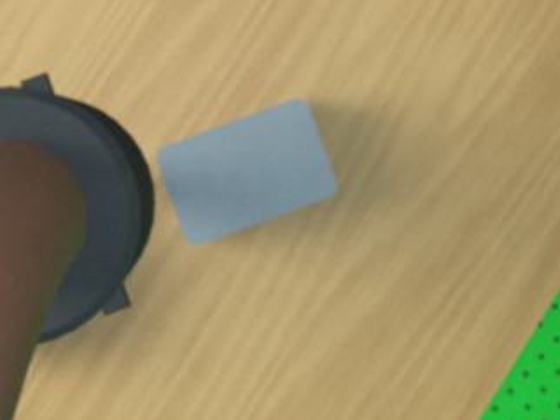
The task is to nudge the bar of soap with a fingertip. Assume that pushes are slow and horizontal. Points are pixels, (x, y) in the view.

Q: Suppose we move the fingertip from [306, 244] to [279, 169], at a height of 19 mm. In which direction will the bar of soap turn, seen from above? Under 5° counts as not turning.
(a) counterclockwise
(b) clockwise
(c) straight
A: a

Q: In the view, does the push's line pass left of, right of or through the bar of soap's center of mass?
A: Right of it

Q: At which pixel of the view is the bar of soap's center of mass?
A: [246, 170]

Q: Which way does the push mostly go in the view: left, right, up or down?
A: up
